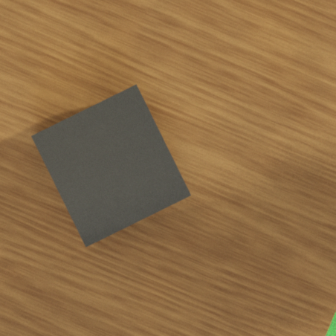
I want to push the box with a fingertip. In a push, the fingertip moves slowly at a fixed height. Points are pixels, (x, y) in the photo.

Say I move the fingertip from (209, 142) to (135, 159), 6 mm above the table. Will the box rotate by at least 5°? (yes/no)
no

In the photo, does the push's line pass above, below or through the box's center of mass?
Through it

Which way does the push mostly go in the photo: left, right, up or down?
left
